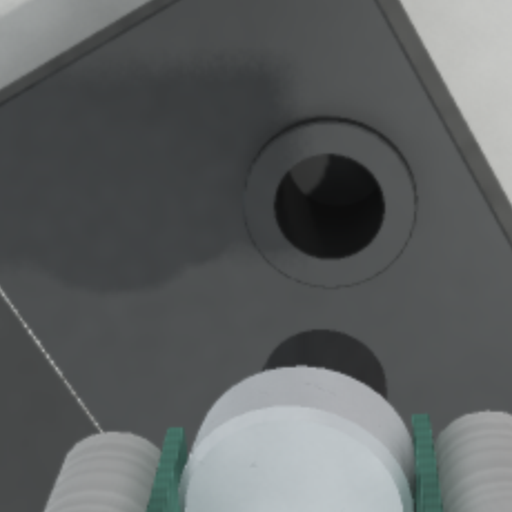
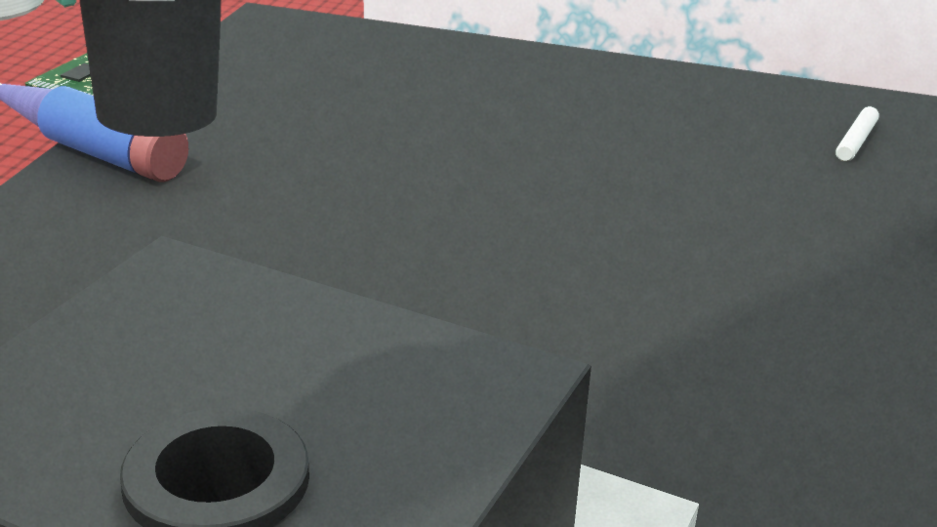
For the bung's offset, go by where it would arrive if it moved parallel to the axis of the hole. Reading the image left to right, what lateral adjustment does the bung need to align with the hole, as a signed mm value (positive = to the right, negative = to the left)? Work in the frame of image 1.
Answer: -3 mm

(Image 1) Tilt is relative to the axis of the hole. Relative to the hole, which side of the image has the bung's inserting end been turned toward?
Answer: Right

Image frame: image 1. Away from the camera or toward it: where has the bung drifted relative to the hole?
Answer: Away from it

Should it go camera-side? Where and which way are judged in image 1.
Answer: Yes.
